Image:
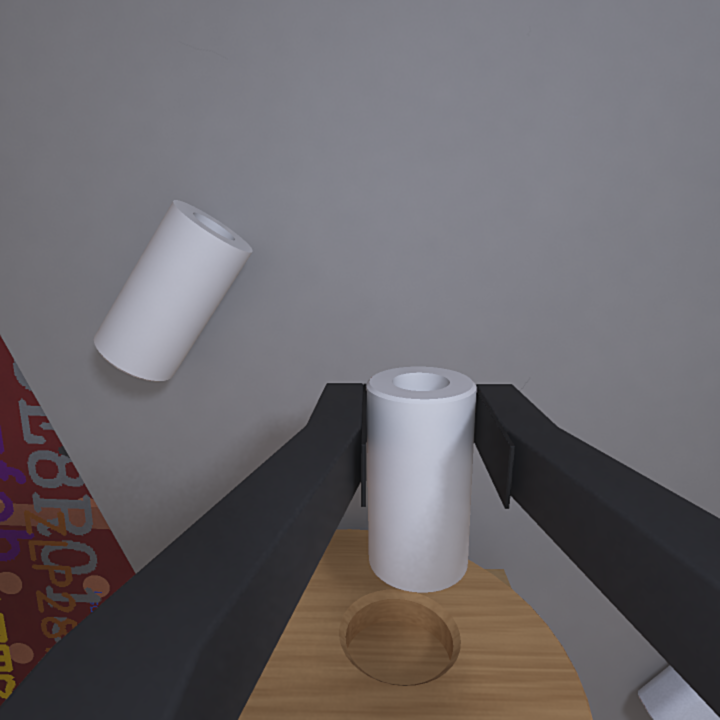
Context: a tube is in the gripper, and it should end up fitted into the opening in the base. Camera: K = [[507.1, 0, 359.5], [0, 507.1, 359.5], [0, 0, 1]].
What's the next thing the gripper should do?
Swing the tube's rear end 2° right, pivoting on its leading end. Move the tube 4.0 mm left. Then guide it straight in.
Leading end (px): (417, 557)
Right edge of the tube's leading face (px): (467, 560)
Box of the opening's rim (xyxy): [346, 593, 453, 678]
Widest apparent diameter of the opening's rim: 109 px
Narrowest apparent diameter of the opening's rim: 84 px
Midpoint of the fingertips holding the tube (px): (418, 407)
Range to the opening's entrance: 16.9 cm
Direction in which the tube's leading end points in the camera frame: [0.02, 0.96, 0.28]
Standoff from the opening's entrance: 25.4 mm
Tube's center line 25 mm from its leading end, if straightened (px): (422, 477)
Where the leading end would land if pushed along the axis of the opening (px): (413, 631)
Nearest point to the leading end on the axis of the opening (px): (403, 557)
